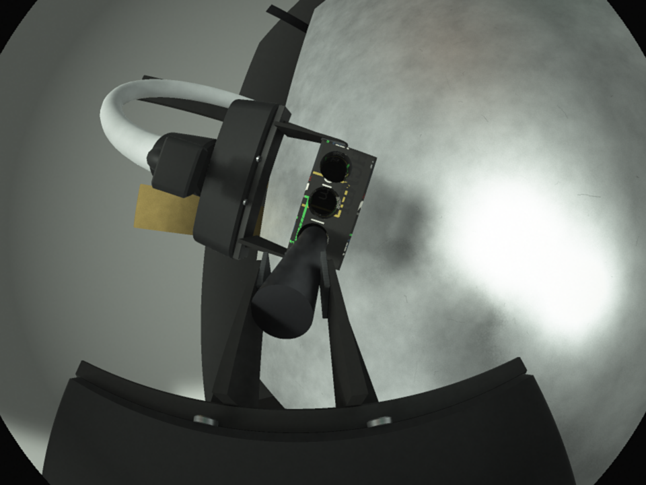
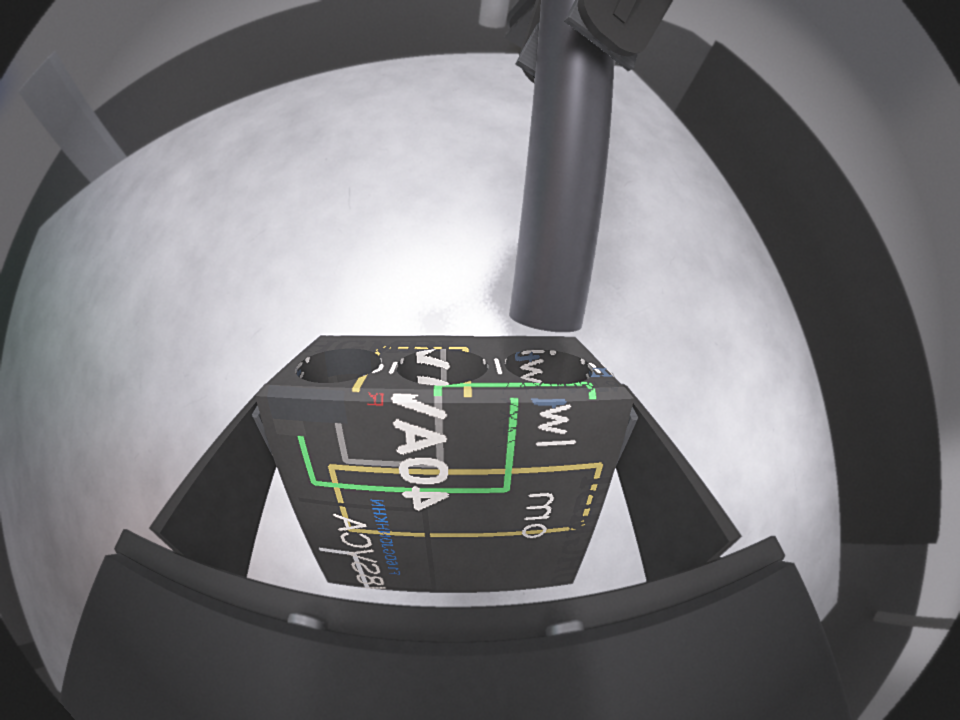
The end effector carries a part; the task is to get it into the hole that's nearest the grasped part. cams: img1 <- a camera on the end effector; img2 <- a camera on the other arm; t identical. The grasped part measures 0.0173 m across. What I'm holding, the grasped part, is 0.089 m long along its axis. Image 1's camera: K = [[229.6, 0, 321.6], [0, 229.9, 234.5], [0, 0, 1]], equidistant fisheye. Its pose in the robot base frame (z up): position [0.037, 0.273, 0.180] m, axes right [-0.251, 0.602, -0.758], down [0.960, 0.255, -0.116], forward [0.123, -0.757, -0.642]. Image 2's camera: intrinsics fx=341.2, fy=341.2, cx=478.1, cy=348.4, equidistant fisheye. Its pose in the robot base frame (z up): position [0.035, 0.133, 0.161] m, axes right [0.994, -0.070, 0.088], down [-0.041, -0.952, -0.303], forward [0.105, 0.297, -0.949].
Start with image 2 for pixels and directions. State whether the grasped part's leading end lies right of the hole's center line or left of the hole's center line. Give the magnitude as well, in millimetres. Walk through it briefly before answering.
Tip at (545, 319), hole at (549, 365)
Gap along the axis ≈ 11.2 mm
Pushed straight in, it lands at (541, 364)
Its miss has a component of 7.4 px left
Scale that way ≈ 4.1 px/mm
Offset = 7.4 / 4.1 = 1.8 mm
Answer: 1.8 mm left
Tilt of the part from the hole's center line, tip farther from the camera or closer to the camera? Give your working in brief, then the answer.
If it were straight, the part would be seen about 76° from end-on
It's seen about 74° from end-on
Its tail end leans 76 - 74 = 2° closer to the camera, so its tip points farther from the camera
Answer: farther
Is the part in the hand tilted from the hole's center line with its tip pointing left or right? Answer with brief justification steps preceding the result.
Tip at (545, 319)
50 mm back along its center line: (572, 104)
If it were straight, that would be at (554, 105)
The difference has a component of 17.5 px right
At about 4.53 px/mm, that's 17.5 / 4.53 = 3.9 mm
Its tail end leans asin(3.9 / 50) = 4° that way, so its tip points left
Answer: left
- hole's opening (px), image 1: (312, 238)
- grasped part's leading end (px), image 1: (313, 239)
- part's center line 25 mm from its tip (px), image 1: (309, 250)
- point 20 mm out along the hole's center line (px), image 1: (311, 244)
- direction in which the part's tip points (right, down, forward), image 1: [0.06, -0.20, 0.98]
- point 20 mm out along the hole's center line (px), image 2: (556, 282)
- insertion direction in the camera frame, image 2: [-0.03, 0.94, 0.34]
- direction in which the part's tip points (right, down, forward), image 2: [-0.09, 0.92, 0.39]
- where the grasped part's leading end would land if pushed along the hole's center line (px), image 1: (314, 236)
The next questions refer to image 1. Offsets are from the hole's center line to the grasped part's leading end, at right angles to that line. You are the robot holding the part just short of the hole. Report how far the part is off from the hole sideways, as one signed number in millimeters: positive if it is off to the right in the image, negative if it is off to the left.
+1.2 mm
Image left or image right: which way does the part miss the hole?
Image right
